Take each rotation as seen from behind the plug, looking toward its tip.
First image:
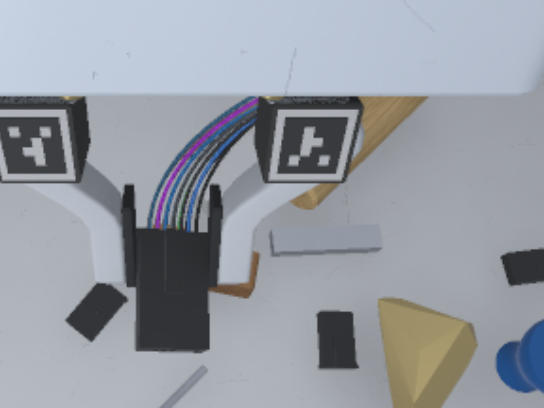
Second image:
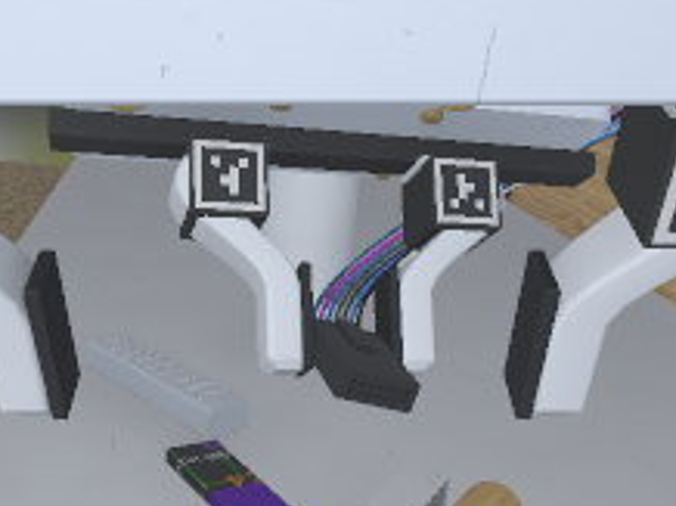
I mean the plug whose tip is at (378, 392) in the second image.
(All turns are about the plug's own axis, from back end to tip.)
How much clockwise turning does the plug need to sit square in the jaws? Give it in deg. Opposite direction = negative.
+12
